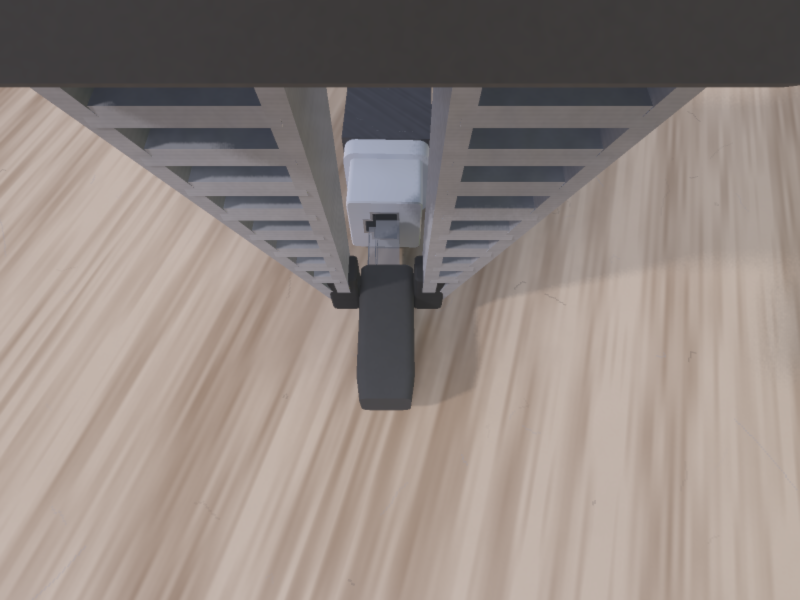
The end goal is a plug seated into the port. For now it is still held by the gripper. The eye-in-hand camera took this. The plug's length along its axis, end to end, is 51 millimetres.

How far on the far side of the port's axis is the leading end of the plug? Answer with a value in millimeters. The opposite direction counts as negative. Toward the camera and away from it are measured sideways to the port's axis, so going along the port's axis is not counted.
+0.5
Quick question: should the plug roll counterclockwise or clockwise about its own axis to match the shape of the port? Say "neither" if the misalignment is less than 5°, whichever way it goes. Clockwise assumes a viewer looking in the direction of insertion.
neither
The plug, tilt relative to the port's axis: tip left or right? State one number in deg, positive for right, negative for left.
-1
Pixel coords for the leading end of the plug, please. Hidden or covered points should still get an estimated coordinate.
[388, 231]
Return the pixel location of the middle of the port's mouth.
[385, 226]
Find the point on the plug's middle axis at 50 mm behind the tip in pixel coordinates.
[385, 400]
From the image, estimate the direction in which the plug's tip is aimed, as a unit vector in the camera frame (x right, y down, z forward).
[0.00, -0.90, 0.44]
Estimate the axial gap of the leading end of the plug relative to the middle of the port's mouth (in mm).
1.4 mm
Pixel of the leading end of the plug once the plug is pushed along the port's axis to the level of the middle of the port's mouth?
[388, 227]
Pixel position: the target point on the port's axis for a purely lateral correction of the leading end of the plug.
[384, 230]
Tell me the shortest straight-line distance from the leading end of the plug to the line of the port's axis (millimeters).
1.1 mm
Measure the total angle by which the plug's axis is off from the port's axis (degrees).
2°
